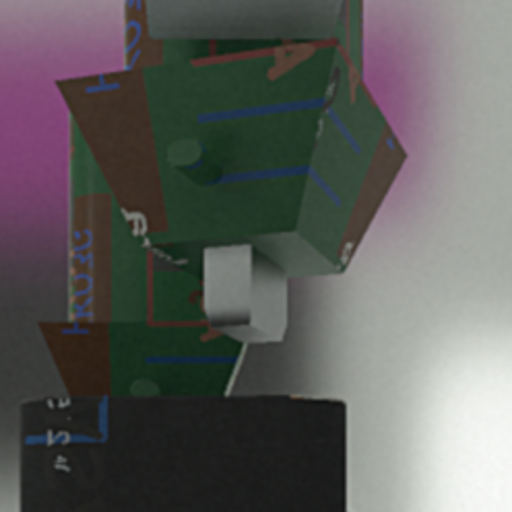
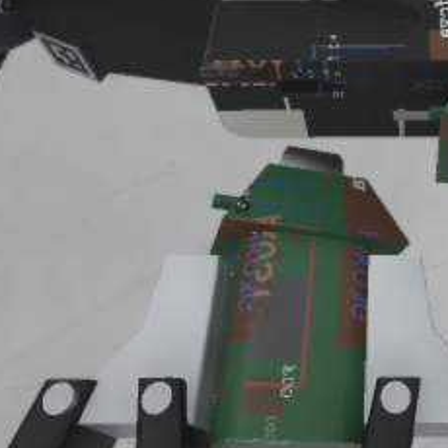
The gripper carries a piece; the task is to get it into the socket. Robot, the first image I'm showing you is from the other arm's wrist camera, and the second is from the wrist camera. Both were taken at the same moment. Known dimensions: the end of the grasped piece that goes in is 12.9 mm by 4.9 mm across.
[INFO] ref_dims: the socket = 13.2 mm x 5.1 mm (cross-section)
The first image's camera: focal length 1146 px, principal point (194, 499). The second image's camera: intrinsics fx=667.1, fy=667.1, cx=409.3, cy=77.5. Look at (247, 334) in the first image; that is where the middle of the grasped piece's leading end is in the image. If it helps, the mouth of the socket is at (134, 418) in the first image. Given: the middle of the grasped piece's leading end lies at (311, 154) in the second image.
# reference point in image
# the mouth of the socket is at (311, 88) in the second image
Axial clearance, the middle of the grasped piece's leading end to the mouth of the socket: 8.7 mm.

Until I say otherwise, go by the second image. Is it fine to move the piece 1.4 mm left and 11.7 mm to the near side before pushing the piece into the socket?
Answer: No. Turn the piece 20° counterclockwise, as seen from its back end. Then make that move, and guide it straight in.
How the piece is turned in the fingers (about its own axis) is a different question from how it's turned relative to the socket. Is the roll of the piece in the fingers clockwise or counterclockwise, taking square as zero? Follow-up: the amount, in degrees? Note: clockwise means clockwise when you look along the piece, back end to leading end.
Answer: Clockwise, 20°
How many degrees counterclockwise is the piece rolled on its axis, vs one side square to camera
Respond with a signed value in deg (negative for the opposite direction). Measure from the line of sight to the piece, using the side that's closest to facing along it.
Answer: -11
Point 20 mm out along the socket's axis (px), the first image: (133, 227)
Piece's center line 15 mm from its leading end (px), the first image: (247, 191)
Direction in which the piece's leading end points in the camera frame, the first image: [0.00, 1.00, -0.02]
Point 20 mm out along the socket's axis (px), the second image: (302, 177)
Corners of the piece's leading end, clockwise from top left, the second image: (288, 145), (339, 154), (334, 162), (284, 154)
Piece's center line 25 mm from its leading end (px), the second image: (301, 271)
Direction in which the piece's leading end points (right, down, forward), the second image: [0.00, -0.82, 0.57]
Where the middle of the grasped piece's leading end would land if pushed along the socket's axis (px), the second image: (315, 119)
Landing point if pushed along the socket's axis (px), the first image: (247, 417)
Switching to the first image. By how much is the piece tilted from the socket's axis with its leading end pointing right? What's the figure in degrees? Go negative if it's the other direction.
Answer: 0
